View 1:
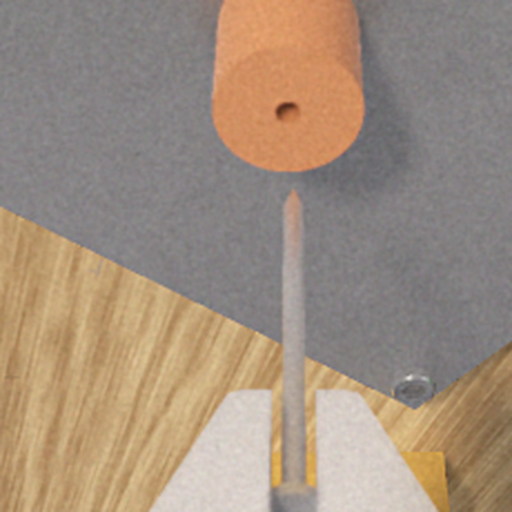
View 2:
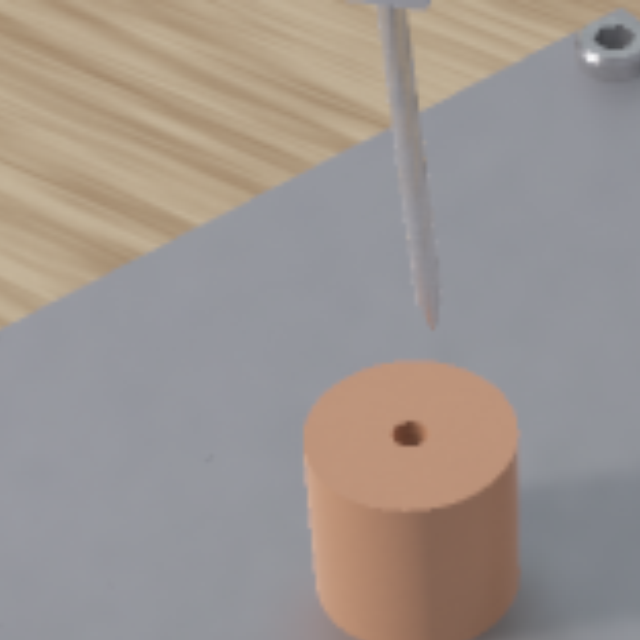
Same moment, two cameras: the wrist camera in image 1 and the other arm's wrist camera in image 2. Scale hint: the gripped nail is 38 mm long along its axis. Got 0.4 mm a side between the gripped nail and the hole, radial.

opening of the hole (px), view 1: x=288, y=112
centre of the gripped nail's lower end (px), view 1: x=293, y=189
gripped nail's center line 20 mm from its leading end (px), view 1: x=293, y=334
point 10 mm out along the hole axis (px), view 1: x=287, y=178
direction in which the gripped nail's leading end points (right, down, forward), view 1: [0.00, -0.75, 0.66]
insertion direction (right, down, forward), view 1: [0.00, -0.80, 0.60]
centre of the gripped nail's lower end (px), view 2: x=433, y=328
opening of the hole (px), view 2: x=410, y=434
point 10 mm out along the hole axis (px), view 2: x=404, y=323
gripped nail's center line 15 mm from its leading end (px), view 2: x=408, y=141
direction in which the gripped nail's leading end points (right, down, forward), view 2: [0.12, 0.60, 0.79]
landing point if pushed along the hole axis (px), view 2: x=437, y=433
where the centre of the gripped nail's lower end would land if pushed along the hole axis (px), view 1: x=293, y=127
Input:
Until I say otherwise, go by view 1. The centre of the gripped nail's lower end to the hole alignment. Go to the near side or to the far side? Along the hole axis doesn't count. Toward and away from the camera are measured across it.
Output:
near side
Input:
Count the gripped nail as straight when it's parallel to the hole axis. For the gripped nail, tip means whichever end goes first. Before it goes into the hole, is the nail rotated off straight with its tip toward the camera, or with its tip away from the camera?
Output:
It's rotated with its tip away from the camera.
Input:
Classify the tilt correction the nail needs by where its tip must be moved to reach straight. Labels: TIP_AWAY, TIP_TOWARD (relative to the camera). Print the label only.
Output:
TIP_TOWARD
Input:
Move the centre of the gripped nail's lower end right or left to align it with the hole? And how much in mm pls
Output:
0.6 mm left
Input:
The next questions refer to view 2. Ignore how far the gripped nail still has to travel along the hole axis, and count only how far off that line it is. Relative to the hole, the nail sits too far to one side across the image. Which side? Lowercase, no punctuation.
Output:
right
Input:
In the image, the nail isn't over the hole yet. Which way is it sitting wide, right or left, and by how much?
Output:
Right, 1.9 mm
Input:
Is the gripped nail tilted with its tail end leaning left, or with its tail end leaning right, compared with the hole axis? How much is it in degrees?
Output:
3.9 degrees left
